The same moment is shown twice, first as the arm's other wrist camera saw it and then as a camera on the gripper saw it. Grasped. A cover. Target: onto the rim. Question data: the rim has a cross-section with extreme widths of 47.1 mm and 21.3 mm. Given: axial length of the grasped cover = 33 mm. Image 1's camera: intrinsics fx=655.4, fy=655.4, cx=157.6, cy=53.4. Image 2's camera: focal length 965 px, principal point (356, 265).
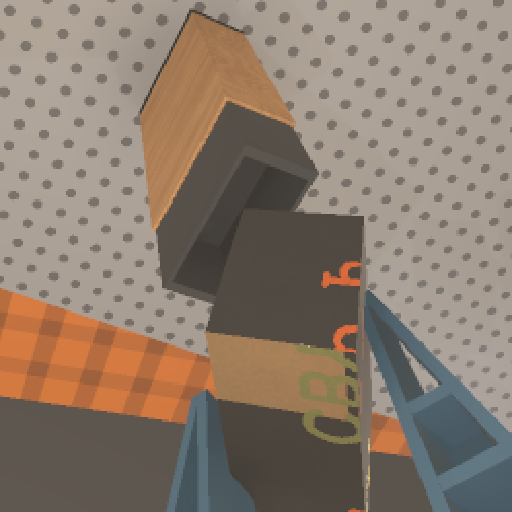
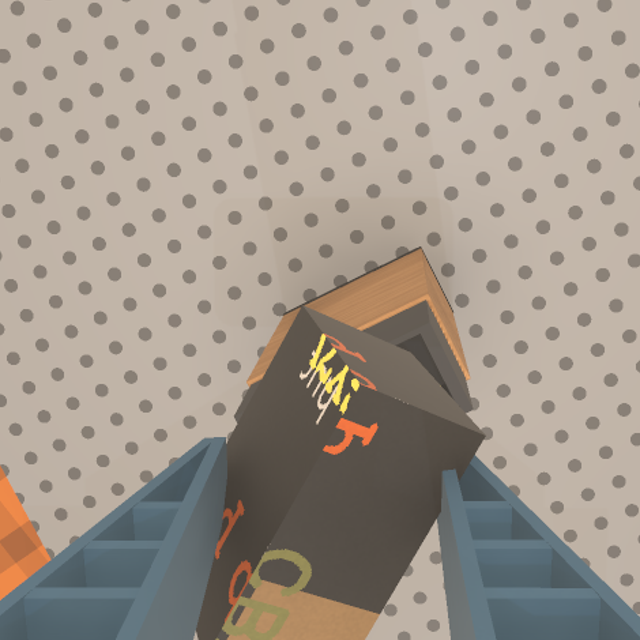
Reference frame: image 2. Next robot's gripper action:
Swing the cover's back end 22° left and 5° to the near side, pivoting on its leading end. Twist it 34° clockwise, as seen from its back end. Shift the cover 1.02 cm right and 0.14 cm to the far side. Then guide it straight on.

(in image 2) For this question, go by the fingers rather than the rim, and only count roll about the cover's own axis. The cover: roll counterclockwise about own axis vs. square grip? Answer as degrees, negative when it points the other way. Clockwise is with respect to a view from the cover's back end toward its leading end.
-31
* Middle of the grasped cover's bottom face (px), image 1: (310, 304)
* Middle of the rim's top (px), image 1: (238, 232)
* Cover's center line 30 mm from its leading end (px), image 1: (292, 431)
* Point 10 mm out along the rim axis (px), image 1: (246, 257)
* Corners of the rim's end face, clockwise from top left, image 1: (245, 144), (319, 173), (233, 311), (163, 288)
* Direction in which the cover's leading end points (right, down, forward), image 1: [0.31, -0.42, 0.85]
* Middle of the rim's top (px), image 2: (352, 413)
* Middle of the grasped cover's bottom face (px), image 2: (293, 444)
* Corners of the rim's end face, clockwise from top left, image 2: (233, 416), (429, 322), (473, 409), (278, 500)
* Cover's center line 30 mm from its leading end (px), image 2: (340, 536)
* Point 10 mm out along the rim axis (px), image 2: (350, 428)
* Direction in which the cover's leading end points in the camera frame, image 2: [-0.31, -0.32, 0.90]
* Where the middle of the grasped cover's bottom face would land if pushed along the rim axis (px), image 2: (308, 396)
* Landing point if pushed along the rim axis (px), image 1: (276, 220)
